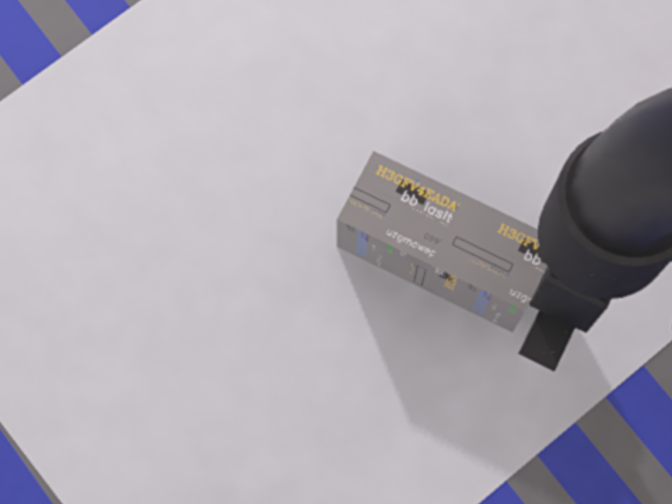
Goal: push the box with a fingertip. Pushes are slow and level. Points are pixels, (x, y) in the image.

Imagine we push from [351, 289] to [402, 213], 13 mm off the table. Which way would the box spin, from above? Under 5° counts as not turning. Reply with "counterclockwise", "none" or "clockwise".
clockwise

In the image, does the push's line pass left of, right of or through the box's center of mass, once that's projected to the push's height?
Left of it

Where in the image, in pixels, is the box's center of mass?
[444, 243]
